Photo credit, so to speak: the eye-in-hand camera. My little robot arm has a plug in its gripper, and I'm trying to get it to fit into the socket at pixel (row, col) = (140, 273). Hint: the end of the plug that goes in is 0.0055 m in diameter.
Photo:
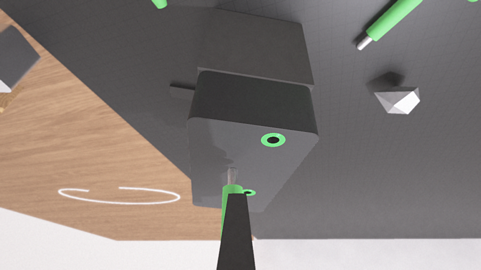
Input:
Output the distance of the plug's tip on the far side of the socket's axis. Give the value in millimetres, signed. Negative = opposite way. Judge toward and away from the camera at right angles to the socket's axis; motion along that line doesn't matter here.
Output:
21.8

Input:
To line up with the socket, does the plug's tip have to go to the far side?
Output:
no

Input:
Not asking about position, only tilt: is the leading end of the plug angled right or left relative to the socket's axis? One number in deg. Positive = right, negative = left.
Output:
-4

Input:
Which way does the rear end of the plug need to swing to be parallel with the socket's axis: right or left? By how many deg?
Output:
4° left

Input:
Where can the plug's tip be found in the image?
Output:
(232, 169)

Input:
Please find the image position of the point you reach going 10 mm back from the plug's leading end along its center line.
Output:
(232, 186)

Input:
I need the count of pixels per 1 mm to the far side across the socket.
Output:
1.2

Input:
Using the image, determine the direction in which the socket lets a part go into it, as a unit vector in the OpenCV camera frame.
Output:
[0.05, -0.81, 0.59]

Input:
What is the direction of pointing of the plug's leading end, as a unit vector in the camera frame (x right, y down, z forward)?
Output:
[-0.01, -0.80, 0.59]

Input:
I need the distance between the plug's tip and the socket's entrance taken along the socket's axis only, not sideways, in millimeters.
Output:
4.6

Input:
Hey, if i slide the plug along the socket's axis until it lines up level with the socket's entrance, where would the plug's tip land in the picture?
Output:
(233, 161)

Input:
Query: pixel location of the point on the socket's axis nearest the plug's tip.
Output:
(273, 148)

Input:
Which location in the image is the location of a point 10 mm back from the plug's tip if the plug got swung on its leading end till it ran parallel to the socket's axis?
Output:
(231, 186)

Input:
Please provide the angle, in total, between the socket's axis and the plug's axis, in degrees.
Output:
4
